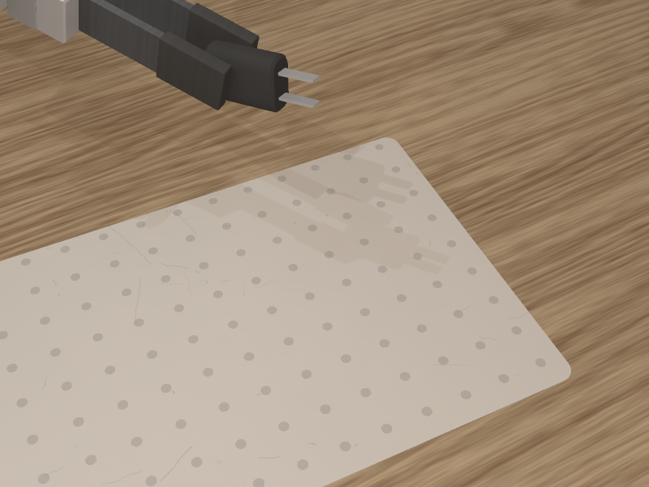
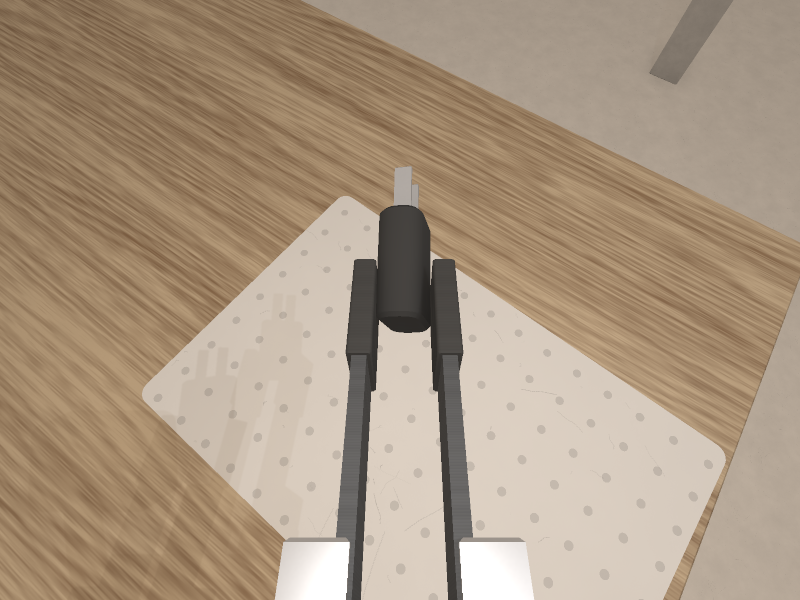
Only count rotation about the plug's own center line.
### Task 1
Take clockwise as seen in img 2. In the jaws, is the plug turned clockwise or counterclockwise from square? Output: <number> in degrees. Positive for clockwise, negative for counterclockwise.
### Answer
-13
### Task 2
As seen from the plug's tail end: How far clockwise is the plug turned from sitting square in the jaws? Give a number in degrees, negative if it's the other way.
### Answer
-13
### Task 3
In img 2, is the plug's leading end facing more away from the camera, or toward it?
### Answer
Away
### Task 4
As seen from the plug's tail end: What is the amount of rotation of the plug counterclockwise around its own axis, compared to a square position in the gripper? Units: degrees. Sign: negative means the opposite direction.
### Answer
13
